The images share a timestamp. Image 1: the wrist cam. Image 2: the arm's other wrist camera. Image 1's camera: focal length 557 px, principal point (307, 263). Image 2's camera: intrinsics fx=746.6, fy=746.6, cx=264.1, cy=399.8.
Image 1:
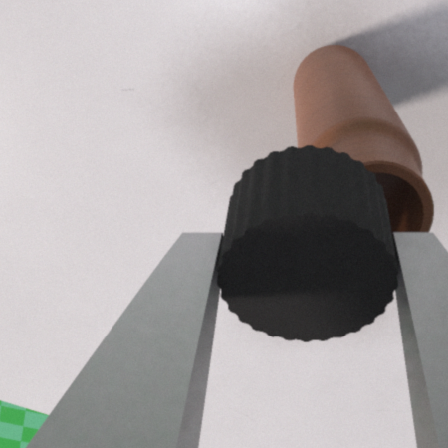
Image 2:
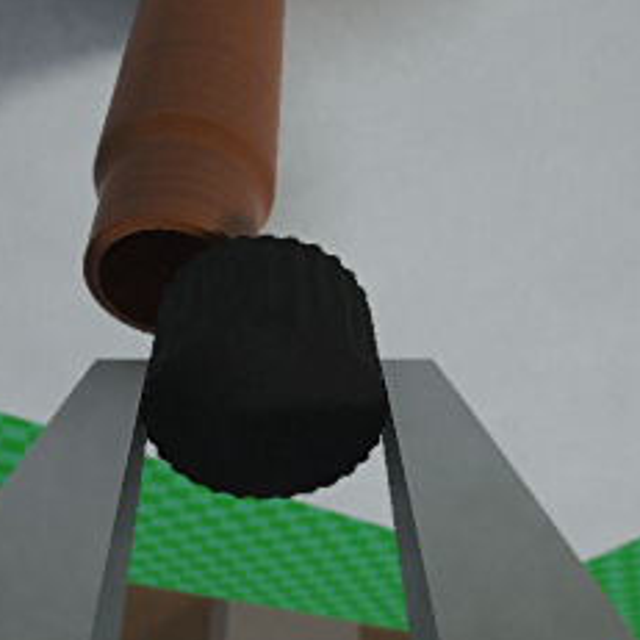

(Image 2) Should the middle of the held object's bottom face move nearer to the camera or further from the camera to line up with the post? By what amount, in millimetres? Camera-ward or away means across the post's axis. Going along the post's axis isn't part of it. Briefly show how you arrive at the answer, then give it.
Image 2: leading end at (264, 327), post at (169, 284)
Image 1: leading end at (307, 214), post at (374, 219)
Let g be the gap along the axis, d the offset away from image 2's camera, and s the offset to the right in image 2
s ≈ 14.5 mm
In image 2 it looks 3.8 mm out along the axis: 0.72 g + 0.69 d - 0.06 s = 3.8
In image 1 it looks -4.9 mm out along the axis: 0.48 g - 0.79 d - 0.38 s = -4.9
Solving: g = 4.6 mm, d = 2.0 mm
Final answer: Nearer, 2.0 mm

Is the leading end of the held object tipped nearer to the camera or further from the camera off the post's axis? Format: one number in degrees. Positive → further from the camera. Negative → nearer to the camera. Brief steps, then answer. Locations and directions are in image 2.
If it were straight, the held object would be seen about 49° from end-on
It's seen about 37° from end-on
Its back end leans 49 - 37 = 12° nearer to the camera, so its leading end points further from the camera
Final answer: +12

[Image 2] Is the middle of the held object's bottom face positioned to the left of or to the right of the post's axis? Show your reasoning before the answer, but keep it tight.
Leading end at (264, 327), post at (169, 284)
Gap along the axis ≈ 4.6 mm
Pushed straight on, it lands at (265, 304)
Its miss has a component of 97.9 px to the right
Scale that way ≈ 6.76 px/mm
Offset = 97.9 / 6.76 = 14.5 mm
Final answer: Right

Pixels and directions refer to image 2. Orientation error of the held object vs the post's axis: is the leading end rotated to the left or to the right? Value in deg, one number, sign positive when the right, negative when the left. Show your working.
Leading end at (264, 327)
10 mm back along its center line: (264, 372)
If it were straight, that would be at (261, 381)
The difference has a component of 1.1 px to the right
At about 7.24 px/mm, that's 1.1 / 7.24 = 0.2 mm
Its back end leans asin(0.2 / 10) = 1° that way, so its leading end points to the left
Final answer: -1
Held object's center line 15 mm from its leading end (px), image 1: (307, 265)
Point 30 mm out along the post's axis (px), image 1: (400, 303)
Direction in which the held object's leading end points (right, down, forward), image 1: [0.00, -0.68, 0.73]
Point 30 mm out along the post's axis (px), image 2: (141, 459)
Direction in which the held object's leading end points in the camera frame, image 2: [0.00, -0.68, 0.73]
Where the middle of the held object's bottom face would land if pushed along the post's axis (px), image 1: (306, 204)
